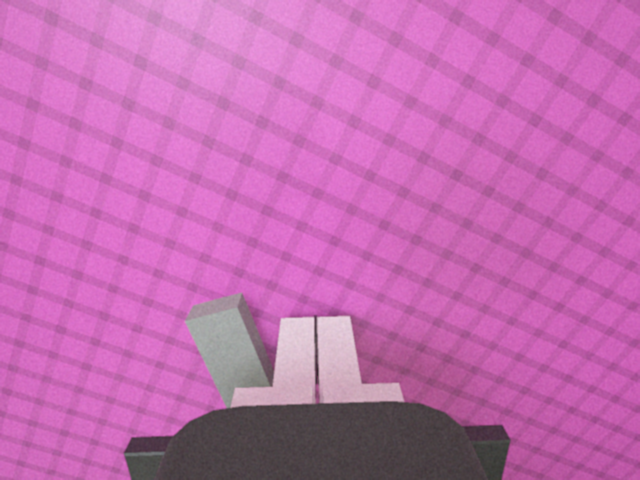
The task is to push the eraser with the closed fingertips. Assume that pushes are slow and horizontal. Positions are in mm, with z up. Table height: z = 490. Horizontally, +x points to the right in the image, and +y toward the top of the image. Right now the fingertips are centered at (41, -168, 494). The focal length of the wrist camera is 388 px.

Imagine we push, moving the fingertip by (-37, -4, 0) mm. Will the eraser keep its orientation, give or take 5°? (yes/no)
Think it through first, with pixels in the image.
The push goes from (315, 328) to (228, 337).
In the image, it goes mostly left.
The center of mass is at (237, 359).
The push's line passes above the center of mass.
Pushing left, above the center of mass, turns it counterclockwise.
Answer: no
